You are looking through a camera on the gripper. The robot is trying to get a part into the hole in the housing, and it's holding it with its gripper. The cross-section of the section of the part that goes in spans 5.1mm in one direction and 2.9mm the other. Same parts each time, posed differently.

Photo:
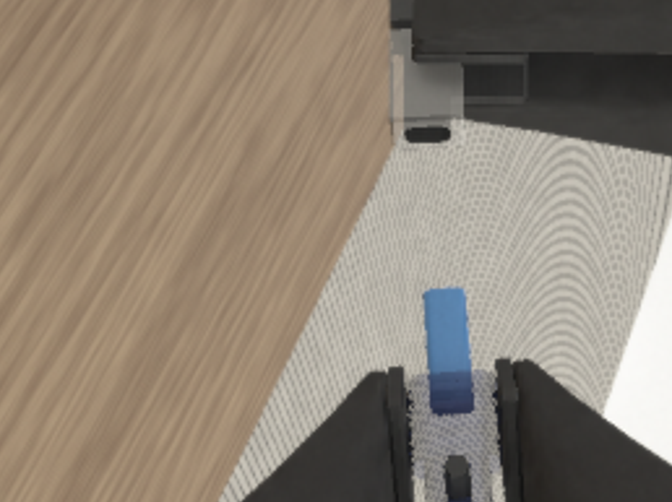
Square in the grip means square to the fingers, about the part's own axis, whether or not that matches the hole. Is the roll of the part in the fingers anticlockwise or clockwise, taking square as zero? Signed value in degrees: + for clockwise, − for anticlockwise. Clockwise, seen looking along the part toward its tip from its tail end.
0

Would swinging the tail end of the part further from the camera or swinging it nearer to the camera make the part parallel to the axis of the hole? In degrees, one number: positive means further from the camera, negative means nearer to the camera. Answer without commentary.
3

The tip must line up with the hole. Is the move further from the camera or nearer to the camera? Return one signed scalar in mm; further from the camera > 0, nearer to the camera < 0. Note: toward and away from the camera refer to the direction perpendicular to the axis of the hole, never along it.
-3
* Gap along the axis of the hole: 21 mm

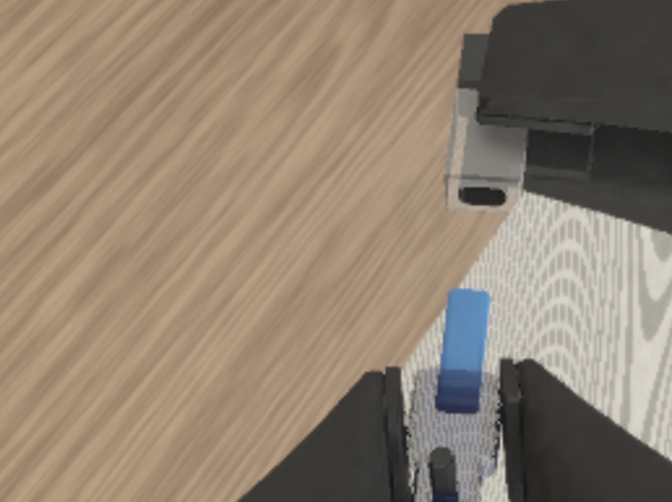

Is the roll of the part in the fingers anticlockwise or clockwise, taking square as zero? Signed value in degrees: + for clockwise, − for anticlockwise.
0

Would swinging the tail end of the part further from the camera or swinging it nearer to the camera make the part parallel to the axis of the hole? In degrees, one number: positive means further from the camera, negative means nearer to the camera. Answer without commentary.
0

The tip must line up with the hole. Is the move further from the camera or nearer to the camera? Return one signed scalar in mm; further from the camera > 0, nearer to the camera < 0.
-6
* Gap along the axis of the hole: 10 mm

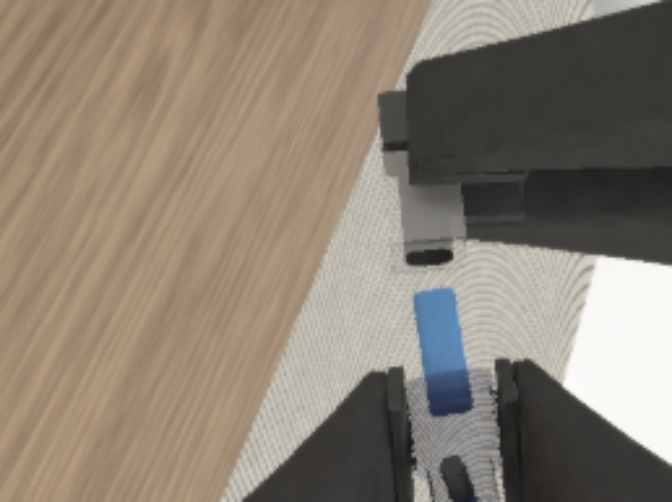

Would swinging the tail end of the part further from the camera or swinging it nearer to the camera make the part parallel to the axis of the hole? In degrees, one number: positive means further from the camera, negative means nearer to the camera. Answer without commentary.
0

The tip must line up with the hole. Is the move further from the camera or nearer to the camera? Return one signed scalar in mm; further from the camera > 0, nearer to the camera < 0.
-2
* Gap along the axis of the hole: 4 mm

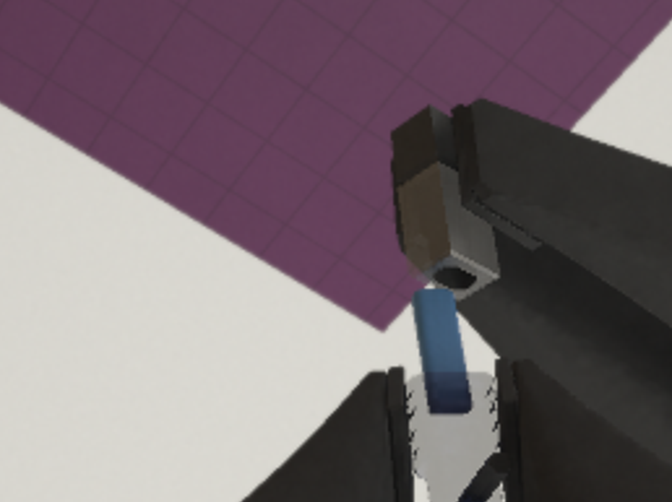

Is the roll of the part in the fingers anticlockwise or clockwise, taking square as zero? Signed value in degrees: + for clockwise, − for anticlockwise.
19

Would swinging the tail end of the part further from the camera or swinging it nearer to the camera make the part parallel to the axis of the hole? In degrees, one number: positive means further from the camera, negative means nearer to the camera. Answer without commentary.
-3

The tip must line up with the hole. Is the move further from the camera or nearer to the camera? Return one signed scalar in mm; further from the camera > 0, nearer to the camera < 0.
0
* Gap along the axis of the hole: 2 mm

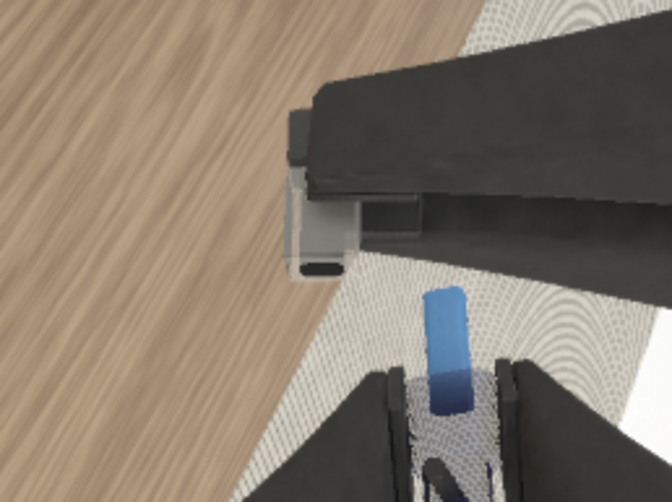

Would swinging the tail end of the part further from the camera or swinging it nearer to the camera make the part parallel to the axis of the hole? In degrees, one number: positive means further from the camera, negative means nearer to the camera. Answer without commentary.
1

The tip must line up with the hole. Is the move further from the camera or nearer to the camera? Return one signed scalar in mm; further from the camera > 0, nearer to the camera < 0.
8
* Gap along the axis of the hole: 8 mm

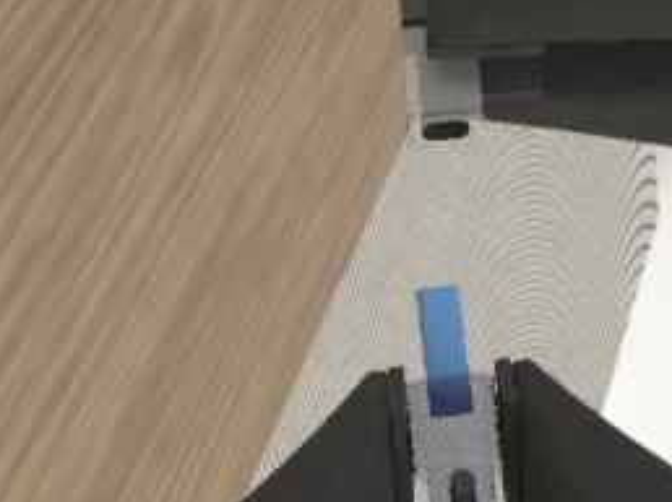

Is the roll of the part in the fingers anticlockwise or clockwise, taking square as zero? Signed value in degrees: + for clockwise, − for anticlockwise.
0

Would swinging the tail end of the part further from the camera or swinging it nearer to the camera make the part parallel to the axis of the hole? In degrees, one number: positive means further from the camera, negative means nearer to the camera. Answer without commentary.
-5

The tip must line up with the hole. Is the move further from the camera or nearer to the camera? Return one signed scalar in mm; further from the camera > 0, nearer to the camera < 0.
-5
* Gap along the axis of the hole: 20 mm

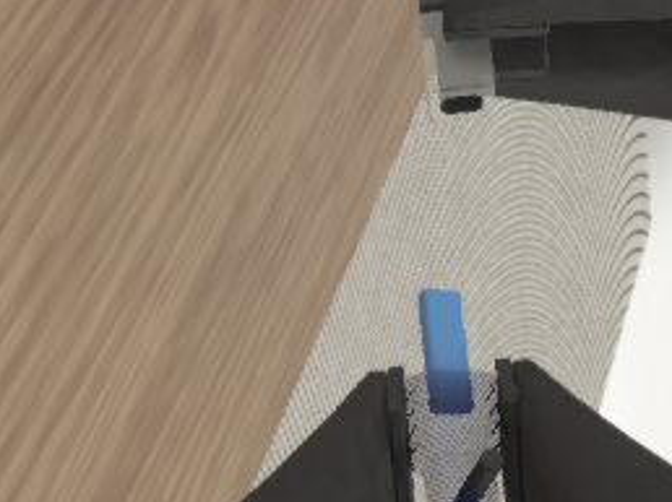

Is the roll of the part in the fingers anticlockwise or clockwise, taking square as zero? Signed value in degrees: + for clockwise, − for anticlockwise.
16

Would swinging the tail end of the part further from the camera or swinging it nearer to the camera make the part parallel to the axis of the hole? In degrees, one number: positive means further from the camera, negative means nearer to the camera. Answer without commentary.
1

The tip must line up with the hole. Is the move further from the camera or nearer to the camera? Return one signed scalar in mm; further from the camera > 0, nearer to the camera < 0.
7
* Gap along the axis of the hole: 33 mm
